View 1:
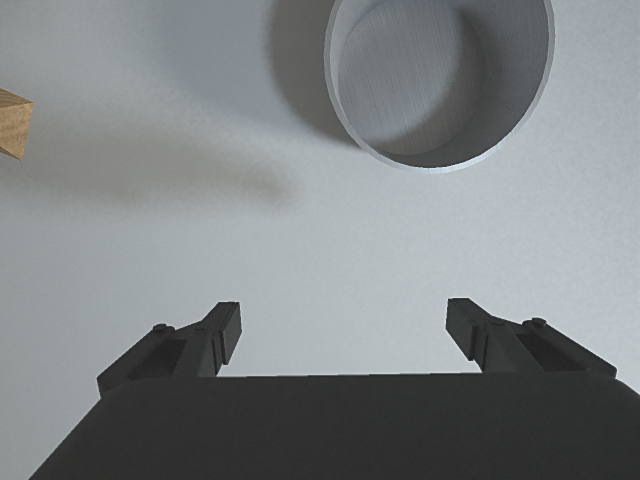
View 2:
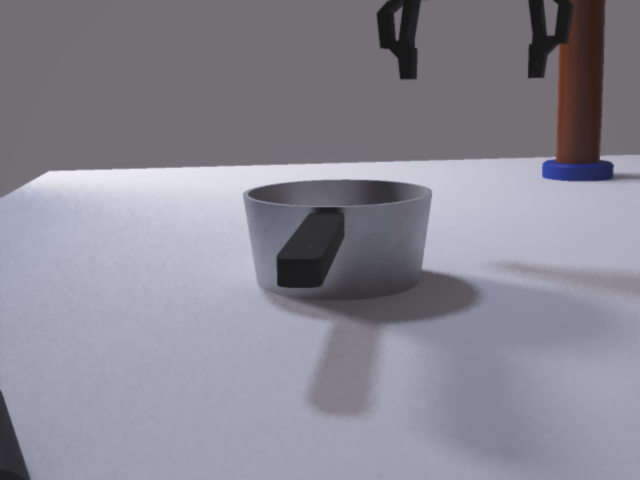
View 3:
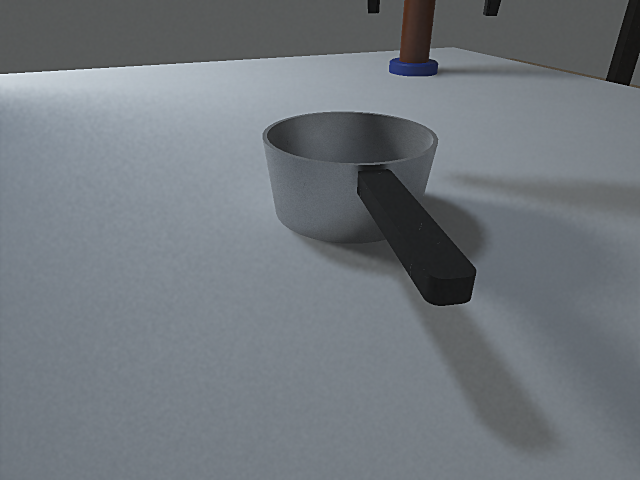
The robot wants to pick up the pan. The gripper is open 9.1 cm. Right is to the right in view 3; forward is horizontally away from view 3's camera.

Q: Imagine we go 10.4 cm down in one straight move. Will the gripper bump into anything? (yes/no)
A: no
